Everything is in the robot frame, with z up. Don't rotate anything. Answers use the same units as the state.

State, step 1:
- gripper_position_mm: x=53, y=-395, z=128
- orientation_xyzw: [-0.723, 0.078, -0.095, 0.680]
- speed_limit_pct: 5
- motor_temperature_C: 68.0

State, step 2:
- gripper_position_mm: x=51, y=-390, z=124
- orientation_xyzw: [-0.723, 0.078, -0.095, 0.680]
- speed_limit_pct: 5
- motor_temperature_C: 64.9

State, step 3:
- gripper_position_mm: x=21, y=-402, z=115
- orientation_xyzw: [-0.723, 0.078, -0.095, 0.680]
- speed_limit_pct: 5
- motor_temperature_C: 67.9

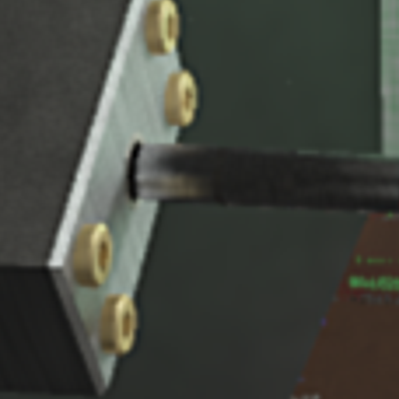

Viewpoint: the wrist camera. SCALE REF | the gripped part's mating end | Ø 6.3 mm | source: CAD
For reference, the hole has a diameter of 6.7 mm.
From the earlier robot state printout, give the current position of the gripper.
x=21, y=-402, z=115
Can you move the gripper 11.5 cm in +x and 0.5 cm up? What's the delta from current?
x=115, y=0, z=5
